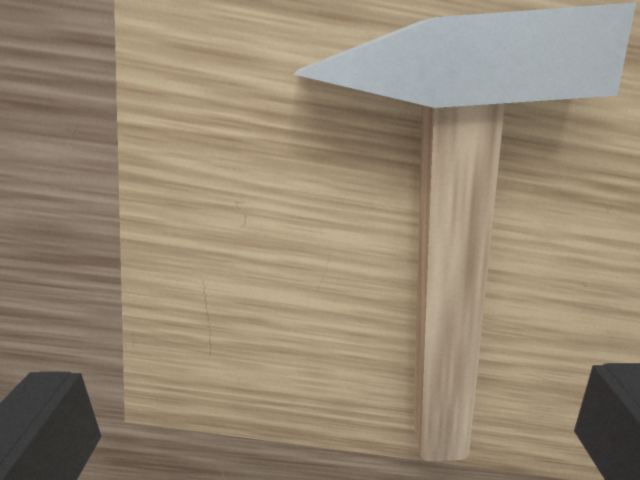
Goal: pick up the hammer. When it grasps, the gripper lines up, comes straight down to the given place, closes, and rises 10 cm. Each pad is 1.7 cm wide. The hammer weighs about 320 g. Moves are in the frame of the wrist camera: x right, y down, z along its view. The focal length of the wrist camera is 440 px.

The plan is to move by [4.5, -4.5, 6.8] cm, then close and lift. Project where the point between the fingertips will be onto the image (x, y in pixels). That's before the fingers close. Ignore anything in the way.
[456, 202]

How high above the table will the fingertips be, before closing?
0.5 cm

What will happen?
It's held firmly, and lifts cleanly.
